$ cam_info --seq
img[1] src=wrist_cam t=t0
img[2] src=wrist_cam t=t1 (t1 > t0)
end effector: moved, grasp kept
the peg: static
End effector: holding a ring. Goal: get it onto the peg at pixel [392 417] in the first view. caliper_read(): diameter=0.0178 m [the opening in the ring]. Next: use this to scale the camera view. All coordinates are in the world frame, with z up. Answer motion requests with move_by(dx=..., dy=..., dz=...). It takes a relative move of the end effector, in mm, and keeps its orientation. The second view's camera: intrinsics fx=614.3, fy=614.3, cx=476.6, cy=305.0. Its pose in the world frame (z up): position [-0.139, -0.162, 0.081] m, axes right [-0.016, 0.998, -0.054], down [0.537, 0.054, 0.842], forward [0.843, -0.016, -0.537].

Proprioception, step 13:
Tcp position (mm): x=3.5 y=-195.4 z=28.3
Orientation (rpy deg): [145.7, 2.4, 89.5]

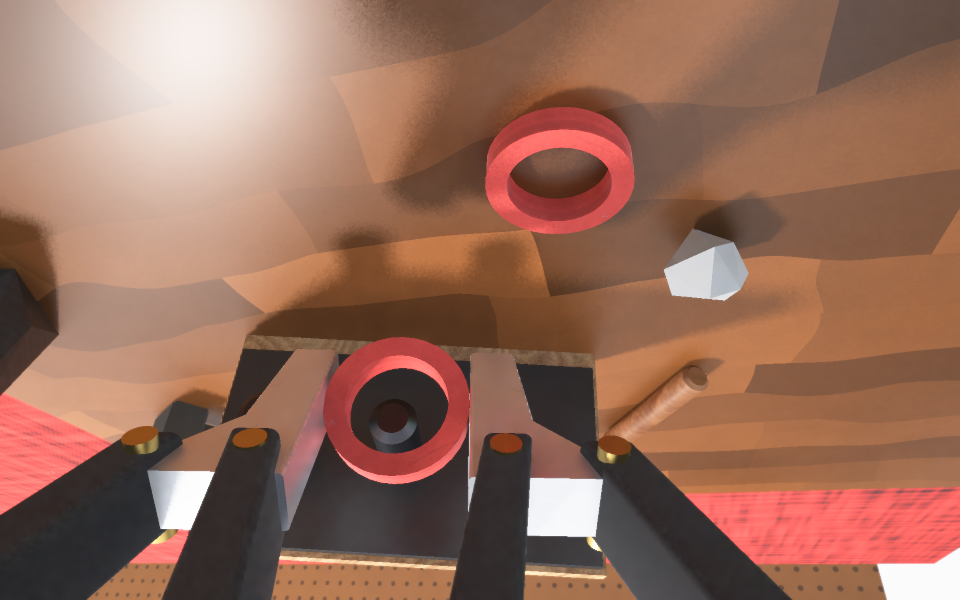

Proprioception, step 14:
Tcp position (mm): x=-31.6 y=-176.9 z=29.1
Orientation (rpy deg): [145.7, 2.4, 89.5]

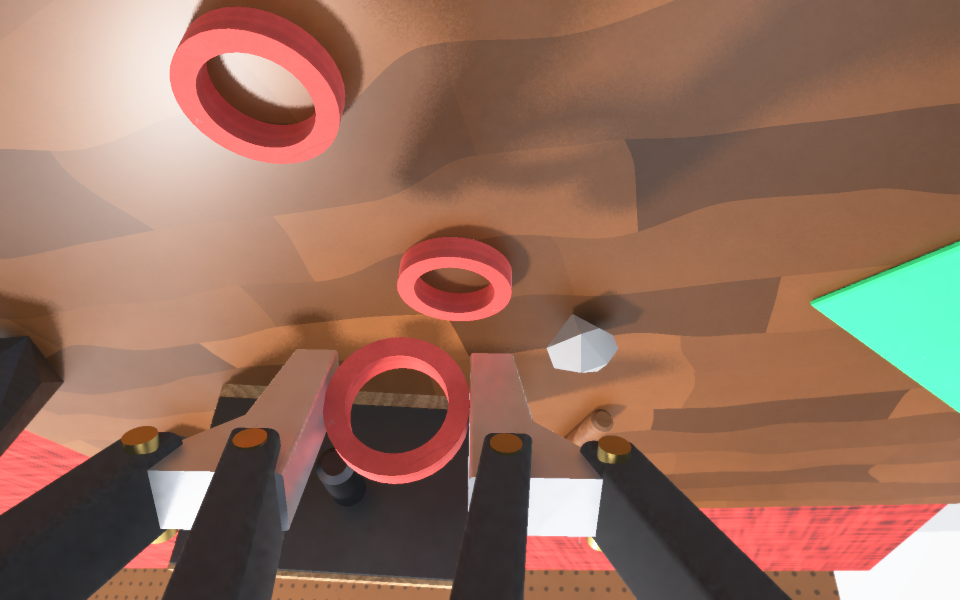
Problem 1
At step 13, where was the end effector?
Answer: x=3.5 y=-195.4 z=28.3
